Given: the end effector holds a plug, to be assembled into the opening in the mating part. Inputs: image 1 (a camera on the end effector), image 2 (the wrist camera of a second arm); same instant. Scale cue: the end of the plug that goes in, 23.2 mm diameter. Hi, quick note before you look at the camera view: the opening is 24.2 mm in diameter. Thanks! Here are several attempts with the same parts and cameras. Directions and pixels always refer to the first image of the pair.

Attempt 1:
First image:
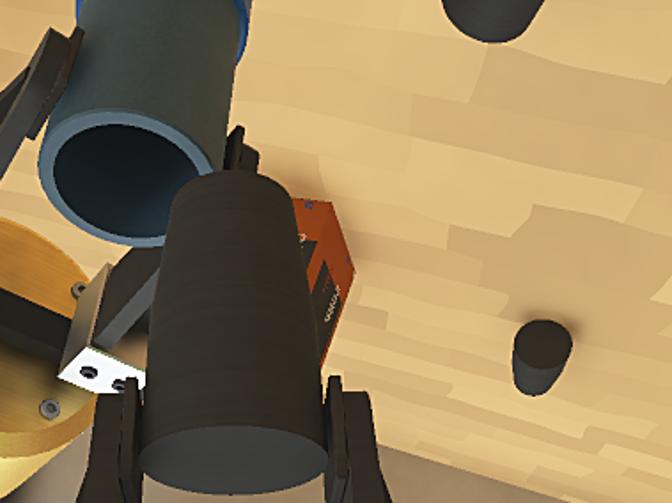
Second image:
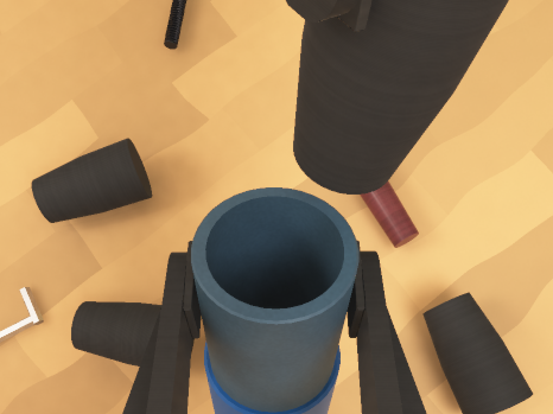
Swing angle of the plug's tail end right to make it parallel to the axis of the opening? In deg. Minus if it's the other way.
-6
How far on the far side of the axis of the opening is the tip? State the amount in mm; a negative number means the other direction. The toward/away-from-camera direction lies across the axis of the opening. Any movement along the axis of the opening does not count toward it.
-8.0
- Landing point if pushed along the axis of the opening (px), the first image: [237, 167]

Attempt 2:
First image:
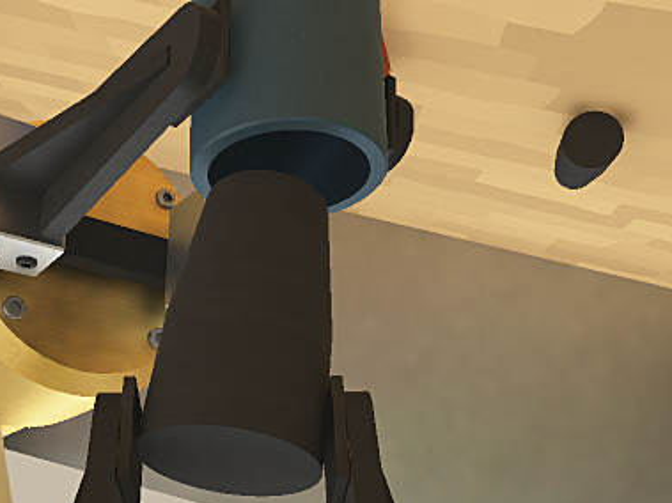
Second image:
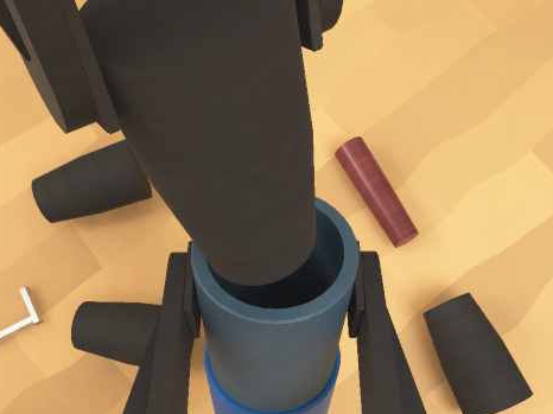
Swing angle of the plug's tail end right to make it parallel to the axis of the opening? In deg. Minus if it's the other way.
8
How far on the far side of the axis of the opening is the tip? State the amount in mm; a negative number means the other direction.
0.4
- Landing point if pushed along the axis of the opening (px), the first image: [266, 178]

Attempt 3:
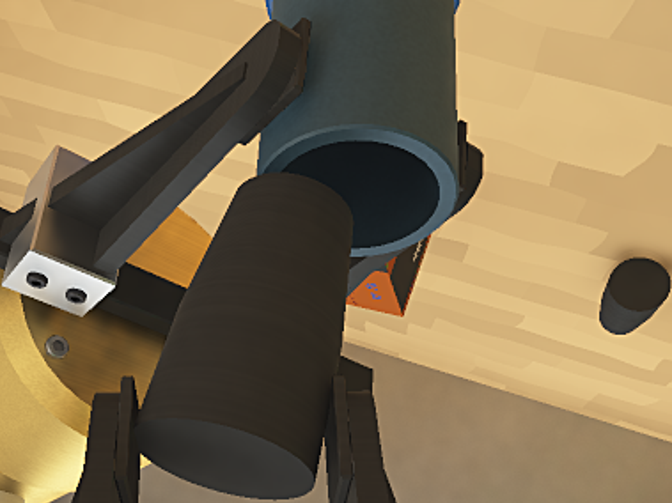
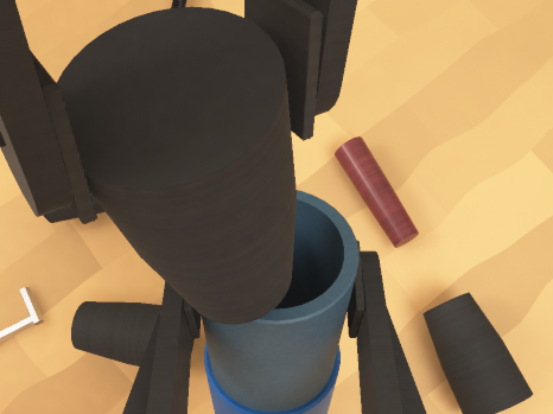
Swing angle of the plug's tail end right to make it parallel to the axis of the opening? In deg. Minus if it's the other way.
10
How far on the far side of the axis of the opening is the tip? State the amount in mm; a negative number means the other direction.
1.5
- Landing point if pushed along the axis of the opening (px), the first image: [293, 204]

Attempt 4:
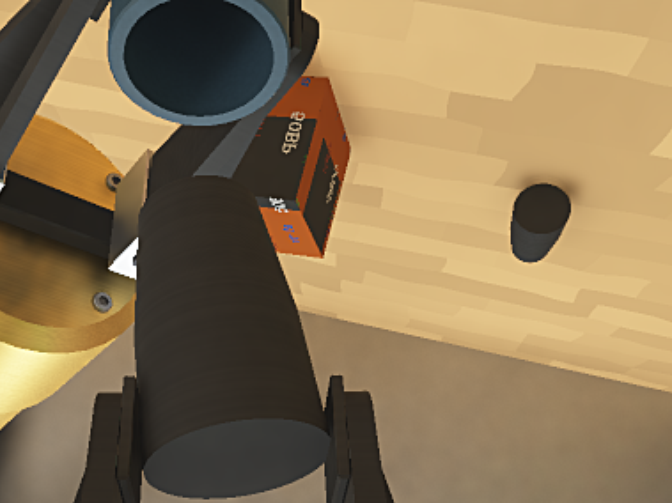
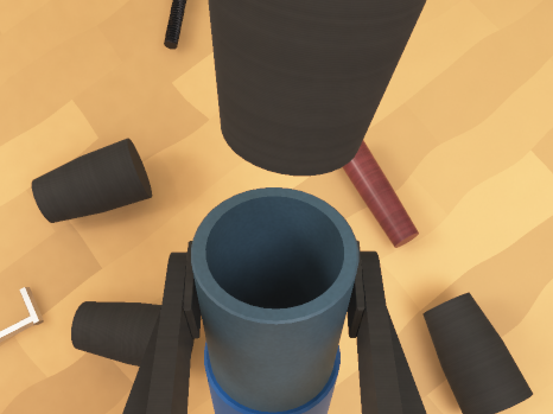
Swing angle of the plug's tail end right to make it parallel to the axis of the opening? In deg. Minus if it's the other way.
-8
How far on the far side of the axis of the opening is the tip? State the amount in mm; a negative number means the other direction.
2.6
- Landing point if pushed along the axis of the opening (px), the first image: [200, 73]
